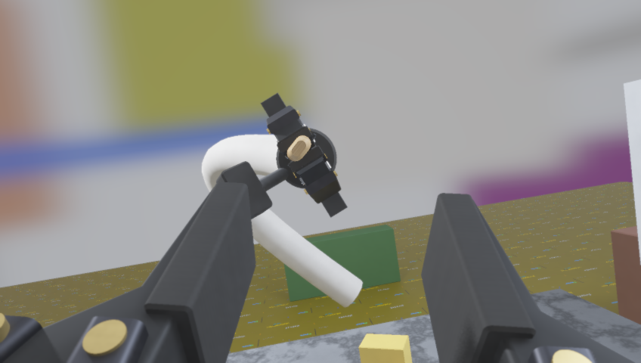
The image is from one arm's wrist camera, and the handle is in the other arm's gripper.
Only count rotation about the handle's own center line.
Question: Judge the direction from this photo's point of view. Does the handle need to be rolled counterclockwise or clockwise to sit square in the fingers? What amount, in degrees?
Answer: Clockwise, 20 degrees

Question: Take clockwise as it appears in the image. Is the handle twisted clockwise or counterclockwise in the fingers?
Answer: Counterclockwise

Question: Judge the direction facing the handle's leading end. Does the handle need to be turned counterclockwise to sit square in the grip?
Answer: No

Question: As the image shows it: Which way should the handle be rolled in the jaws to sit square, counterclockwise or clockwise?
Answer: Clockwise
